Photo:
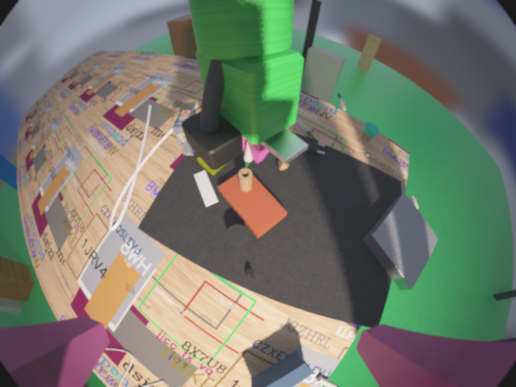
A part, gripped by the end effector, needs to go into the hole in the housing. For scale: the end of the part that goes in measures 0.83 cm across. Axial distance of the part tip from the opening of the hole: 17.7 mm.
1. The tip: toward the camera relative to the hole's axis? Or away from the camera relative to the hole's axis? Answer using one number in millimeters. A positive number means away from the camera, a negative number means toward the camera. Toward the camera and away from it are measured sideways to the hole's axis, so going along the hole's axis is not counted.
-2
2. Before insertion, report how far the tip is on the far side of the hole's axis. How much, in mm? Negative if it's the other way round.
-2
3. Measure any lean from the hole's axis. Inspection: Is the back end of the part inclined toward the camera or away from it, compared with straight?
The back end is inclined 10.5° toward the camera.
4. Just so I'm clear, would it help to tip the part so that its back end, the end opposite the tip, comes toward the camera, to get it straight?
No
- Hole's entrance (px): [245, 174]
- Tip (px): [246, 167]
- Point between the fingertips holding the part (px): [252, 154]
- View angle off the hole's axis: 31.7°
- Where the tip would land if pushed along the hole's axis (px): [246, 175]
